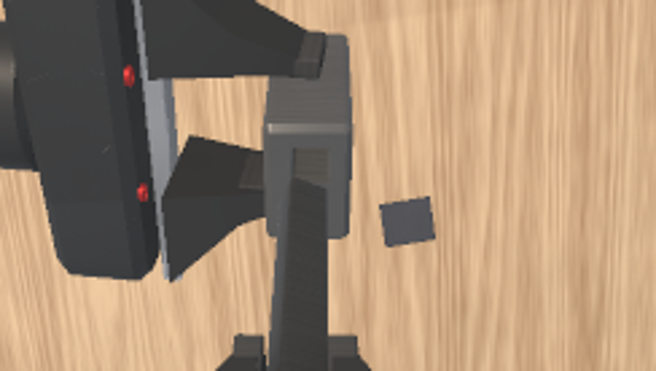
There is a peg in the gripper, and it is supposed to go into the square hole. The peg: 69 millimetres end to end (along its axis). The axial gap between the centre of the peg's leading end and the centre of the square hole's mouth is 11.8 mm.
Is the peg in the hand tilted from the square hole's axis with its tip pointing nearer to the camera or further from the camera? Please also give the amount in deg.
0°
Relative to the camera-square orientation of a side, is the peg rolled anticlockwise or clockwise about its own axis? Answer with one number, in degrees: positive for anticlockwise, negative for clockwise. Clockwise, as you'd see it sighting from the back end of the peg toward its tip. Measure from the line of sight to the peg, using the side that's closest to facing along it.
-19
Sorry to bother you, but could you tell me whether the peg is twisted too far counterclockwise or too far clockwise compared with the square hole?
Clockwise
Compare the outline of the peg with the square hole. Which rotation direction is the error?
Clockwise
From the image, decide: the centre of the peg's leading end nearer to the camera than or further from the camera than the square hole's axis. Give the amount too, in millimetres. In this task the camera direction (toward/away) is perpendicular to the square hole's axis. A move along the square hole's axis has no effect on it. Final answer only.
Further, 2 mm
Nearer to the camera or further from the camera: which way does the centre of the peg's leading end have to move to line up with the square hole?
Nearer
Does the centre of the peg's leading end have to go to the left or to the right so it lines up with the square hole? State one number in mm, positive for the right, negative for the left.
2
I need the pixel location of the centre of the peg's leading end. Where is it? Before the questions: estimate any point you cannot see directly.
(303, 197)
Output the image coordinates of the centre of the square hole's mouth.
(310, 166)
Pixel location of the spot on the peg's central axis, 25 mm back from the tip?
(300, 260)
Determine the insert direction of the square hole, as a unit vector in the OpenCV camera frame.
[0.00, -0.68, 0.74]
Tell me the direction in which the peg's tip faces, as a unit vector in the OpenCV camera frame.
[0.00, -0.68, 0.74]
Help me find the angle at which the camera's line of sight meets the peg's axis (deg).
32°
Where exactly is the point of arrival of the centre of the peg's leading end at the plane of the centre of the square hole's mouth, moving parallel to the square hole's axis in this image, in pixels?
(304, 172)
